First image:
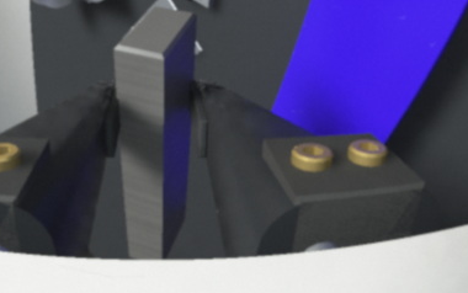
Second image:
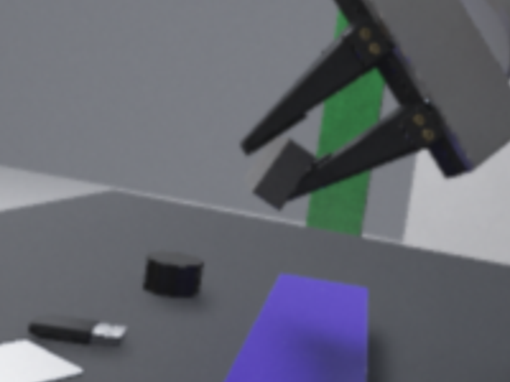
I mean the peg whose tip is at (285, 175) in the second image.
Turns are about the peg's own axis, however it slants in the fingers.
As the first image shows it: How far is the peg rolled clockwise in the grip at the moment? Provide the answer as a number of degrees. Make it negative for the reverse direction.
22
